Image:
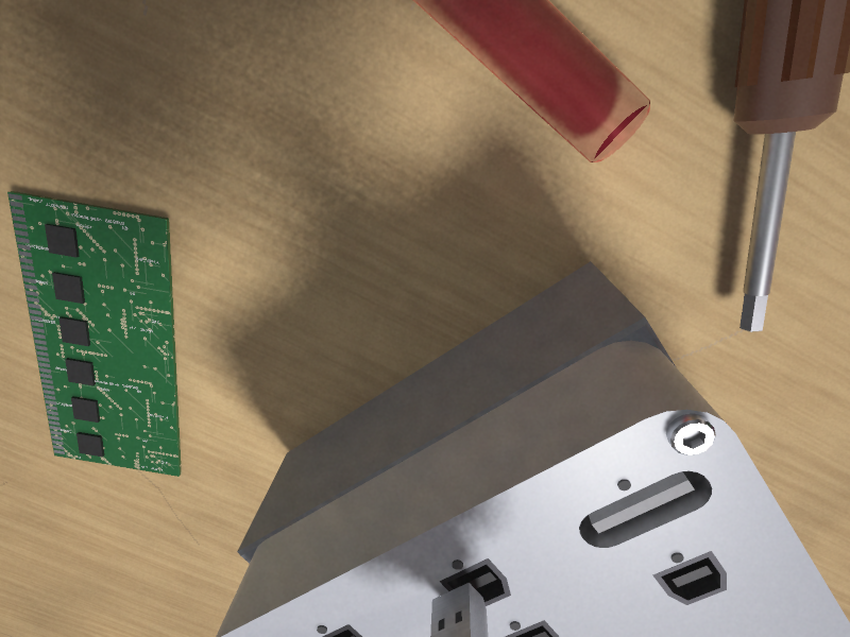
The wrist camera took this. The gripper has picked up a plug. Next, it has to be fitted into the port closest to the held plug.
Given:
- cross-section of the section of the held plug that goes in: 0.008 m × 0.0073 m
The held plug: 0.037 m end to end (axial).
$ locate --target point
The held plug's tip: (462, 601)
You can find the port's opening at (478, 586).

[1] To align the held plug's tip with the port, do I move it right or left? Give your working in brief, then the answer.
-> Tip at (462, 601), port at (478, 586)
Gap along the axis ≈ 1.6 mm
Pushed straight in, it lands at (461, 593)
Its miss has a component of 17.2 px left
Scale that way ≈ 5.49 px/mm
Offset = 17.2 / 5.49 = 3.1 mm
Answer: right
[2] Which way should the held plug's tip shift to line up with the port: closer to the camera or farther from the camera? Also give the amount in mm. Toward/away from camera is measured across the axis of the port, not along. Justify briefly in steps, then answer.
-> Tip at (462, 601), port at (478, 586)
Gap along the axis ≈ 1.6 mm
Pushed straight in, it lands at (461, 593)
Its miss has a component of 7.5 px farther from the camera
Scale that way ≈ 3.87 px/mm
Offset = 7.5 / 3.87 = 1.9 mm
Answer: closer, 1.9 mm
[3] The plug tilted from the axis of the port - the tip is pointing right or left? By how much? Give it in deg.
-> 0 deg
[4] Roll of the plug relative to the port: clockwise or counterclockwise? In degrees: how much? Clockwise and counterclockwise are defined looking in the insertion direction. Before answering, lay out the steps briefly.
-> Across its tip, its midline runs from (444, 610) to (480, 593)
Matched to the port, that would run from (444, 610) to (480, 593)
So it's rolled about 0°
Answer: 0 deg
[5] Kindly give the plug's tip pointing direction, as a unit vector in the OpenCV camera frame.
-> [0.06, -0.38, 0.92]
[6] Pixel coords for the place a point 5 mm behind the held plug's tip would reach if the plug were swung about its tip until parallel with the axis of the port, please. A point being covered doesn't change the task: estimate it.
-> (462, 629)
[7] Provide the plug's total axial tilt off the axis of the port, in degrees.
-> 0 deg
